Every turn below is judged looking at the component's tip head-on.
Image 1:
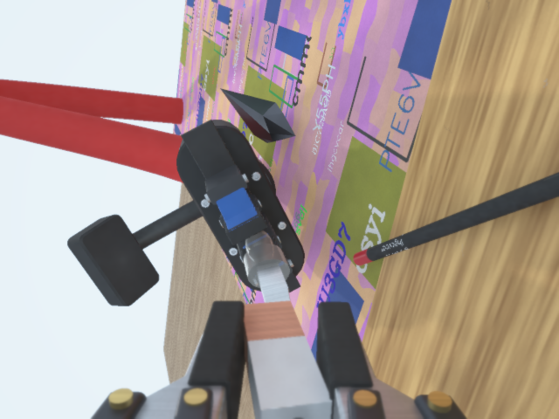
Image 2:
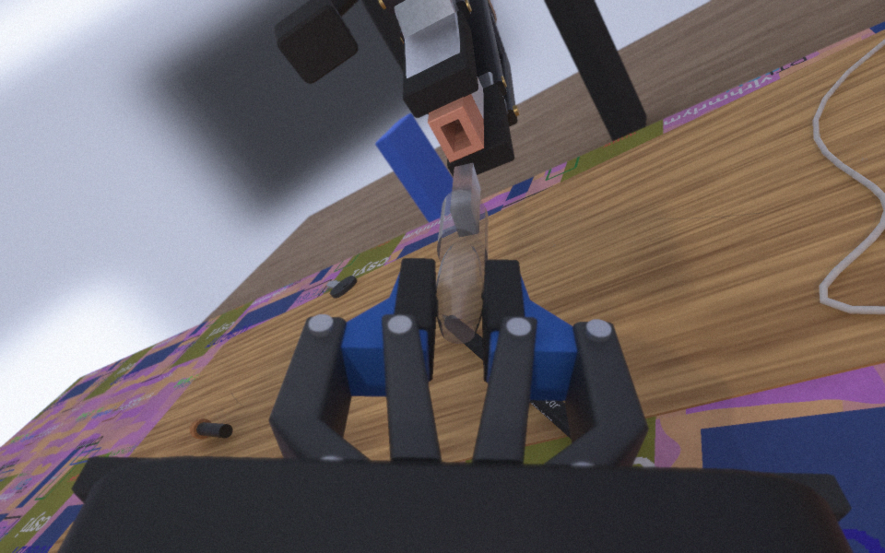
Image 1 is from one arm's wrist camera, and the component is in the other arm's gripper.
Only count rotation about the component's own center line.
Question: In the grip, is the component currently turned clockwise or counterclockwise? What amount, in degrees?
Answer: 16° clockwise
